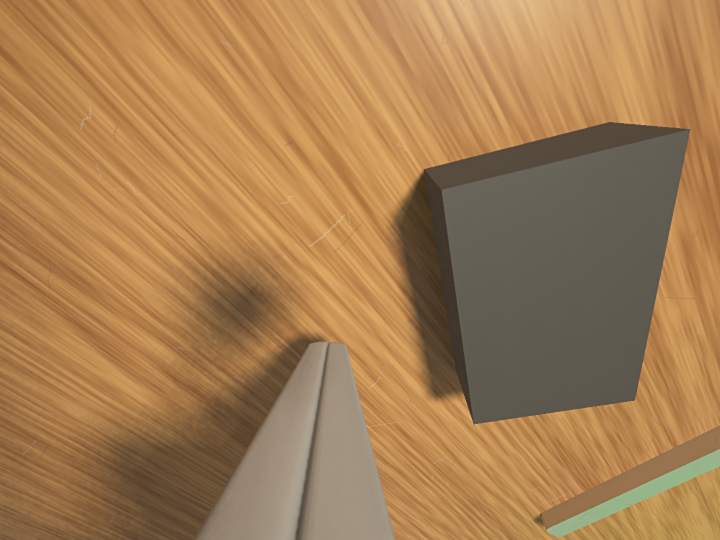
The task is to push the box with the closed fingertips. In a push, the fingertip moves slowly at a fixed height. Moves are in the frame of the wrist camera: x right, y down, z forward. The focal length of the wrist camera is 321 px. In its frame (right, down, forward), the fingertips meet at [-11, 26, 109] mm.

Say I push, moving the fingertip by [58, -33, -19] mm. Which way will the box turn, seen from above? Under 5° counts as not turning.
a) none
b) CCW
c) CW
c

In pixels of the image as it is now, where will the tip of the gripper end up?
[527, 243]
